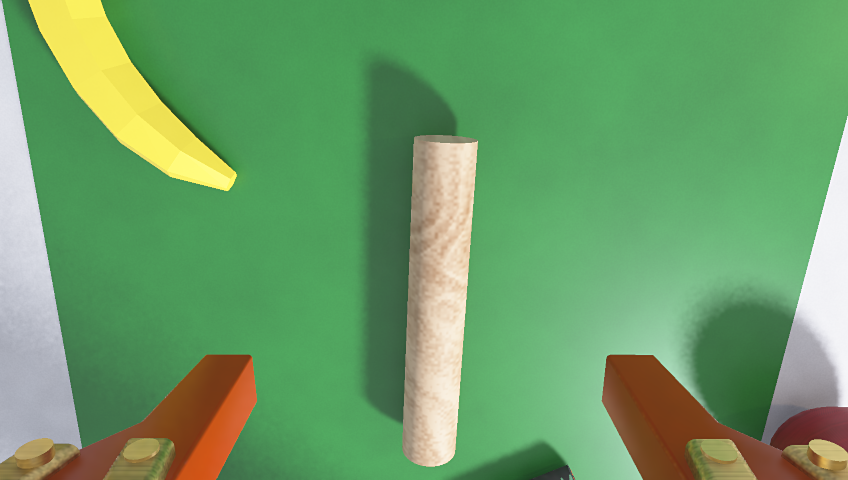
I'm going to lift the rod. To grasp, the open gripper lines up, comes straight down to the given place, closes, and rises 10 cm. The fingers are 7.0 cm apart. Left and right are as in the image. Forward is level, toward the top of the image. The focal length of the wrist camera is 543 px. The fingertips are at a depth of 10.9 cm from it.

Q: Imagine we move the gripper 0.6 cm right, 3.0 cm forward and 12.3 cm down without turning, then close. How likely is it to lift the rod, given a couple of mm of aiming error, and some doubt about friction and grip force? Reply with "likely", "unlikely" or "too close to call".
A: likely

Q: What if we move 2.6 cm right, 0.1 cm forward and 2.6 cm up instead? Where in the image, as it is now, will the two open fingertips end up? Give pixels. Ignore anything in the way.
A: (368, 469) and (825, 470)

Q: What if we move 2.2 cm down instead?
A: (283, 328) and (575, 328)
